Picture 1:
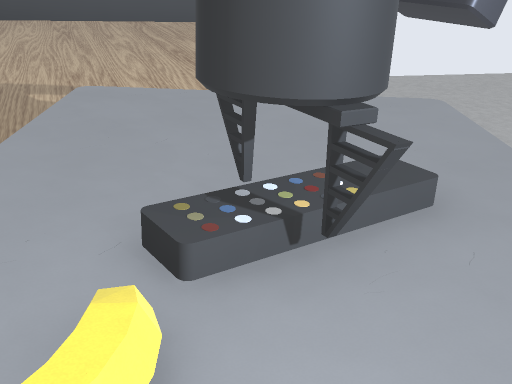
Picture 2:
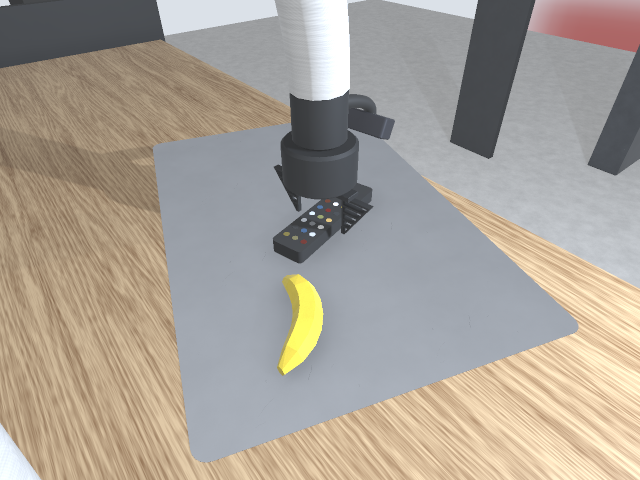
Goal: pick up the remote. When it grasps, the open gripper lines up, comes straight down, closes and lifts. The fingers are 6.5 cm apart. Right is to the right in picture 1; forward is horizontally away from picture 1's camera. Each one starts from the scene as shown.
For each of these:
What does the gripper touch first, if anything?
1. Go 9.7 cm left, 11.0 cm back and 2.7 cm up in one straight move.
Nothing
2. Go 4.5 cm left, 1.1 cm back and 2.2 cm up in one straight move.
Nothing
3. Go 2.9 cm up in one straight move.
Nothing
